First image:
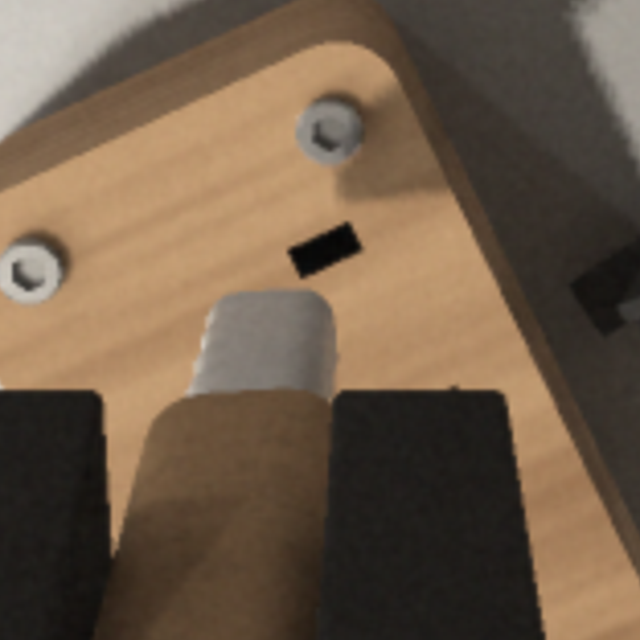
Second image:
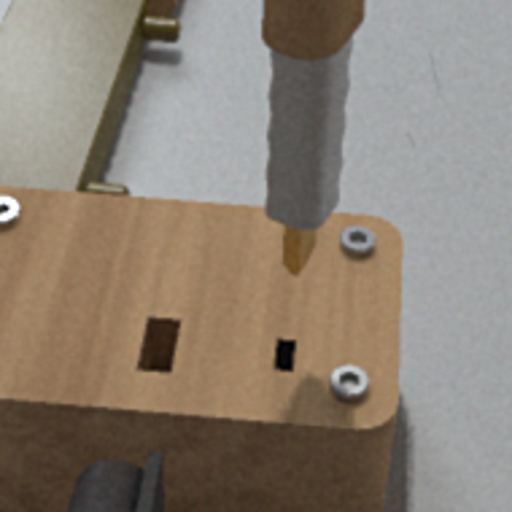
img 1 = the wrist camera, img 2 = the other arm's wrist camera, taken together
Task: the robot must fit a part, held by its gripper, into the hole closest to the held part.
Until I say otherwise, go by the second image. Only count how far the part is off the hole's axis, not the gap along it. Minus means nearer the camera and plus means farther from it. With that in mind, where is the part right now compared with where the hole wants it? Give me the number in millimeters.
+2.6 mm

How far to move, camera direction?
2.6 mm toward the camera.

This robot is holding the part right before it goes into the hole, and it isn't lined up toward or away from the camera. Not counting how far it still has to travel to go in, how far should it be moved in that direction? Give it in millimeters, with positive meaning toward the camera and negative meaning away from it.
+2.6 mm

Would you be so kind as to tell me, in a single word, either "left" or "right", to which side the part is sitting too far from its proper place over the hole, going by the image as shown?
right

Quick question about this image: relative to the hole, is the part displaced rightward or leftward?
It's displaced rightward.

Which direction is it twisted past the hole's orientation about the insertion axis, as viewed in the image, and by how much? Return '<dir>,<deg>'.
clockwise,21

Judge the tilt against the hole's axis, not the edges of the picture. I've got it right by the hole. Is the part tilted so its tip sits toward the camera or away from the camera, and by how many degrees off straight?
Tip toward the camera, 2°
